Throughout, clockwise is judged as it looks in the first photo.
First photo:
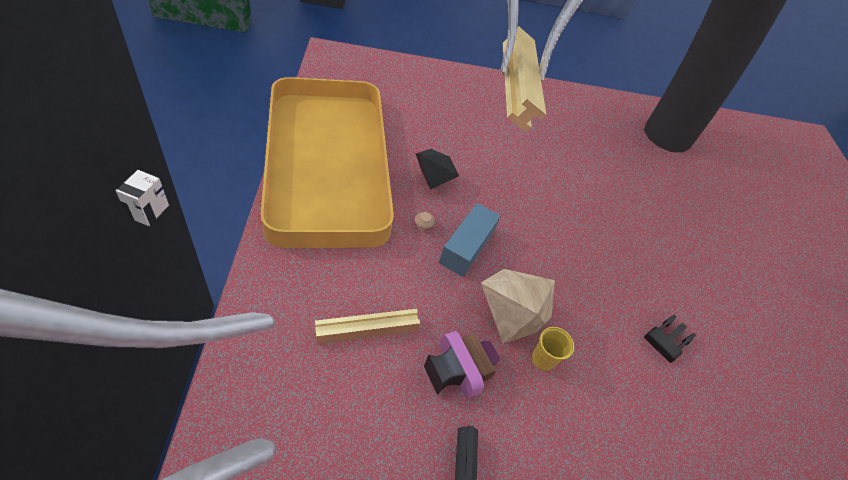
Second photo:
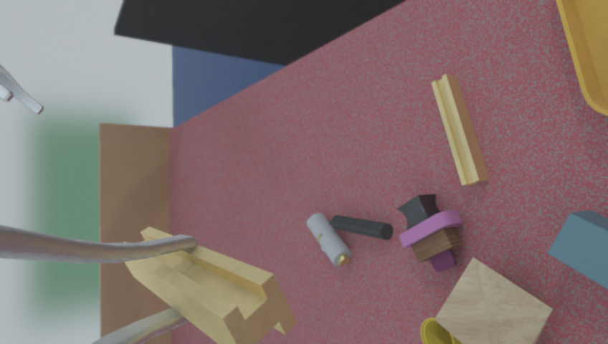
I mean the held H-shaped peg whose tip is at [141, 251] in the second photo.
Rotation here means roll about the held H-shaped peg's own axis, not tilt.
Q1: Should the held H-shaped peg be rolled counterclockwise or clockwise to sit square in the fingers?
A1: counterclockwise
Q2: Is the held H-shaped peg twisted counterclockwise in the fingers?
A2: no
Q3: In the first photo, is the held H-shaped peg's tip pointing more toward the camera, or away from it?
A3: toward
